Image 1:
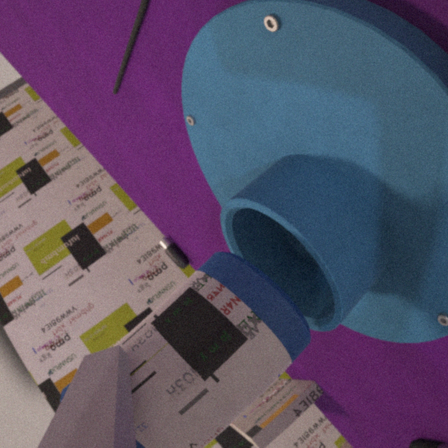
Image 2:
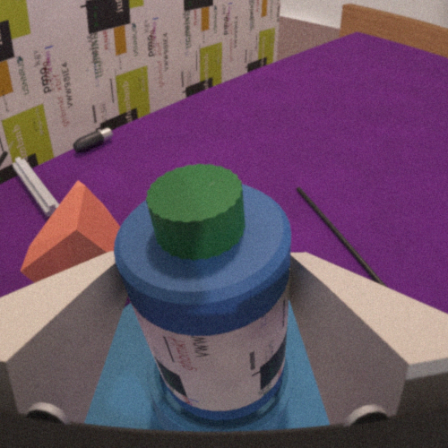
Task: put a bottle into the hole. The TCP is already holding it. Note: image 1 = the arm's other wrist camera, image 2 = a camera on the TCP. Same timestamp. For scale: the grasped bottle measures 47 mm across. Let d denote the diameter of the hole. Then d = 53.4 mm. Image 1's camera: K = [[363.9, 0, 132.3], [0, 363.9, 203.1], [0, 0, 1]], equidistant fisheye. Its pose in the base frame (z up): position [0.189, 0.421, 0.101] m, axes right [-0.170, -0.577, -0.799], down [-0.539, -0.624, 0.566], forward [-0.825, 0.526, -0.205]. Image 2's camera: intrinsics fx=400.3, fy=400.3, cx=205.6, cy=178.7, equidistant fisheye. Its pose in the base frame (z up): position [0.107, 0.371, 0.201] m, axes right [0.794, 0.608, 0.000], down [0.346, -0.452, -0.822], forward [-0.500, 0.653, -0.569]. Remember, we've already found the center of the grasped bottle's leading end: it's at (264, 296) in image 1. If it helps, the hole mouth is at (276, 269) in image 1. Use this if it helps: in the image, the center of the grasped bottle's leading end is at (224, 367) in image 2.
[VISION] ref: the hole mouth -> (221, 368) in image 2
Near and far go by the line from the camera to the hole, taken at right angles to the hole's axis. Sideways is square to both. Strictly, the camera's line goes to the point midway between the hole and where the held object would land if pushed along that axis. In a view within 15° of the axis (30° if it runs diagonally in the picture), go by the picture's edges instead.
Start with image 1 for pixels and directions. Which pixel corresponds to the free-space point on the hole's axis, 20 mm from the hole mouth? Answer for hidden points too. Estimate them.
(237, 304)

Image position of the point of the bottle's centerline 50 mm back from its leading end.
(158, 396)

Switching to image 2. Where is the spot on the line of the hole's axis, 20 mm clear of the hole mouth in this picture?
(223, 344)

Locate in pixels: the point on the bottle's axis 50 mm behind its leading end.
(210, 288)

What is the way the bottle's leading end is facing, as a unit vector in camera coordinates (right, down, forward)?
[0.12, 0.82, 0.56]

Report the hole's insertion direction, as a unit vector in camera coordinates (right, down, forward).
[0.00, 0.82, 0.57]

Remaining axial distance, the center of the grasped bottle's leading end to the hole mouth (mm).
12.3 mm

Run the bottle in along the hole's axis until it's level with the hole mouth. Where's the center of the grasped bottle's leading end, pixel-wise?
(223, 381)

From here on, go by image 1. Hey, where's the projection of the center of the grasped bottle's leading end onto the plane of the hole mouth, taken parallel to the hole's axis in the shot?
(287, 274)

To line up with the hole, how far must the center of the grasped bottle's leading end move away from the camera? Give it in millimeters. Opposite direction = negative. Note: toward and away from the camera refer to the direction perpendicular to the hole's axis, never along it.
+5.0

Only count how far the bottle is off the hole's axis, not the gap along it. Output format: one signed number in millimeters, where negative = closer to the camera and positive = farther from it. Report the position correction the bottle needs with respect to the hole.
5.0

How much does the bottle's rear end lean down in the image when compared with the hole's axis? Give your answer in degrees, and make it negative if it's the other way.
+4.5

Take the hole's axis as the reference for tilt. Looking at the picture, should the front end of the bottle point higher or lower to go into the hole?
lower

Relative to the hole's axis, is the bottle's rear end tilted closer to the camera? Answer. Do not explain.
no

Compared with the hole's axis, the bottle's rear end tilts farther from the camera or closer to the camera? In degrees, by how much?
farther, 4.9 deg
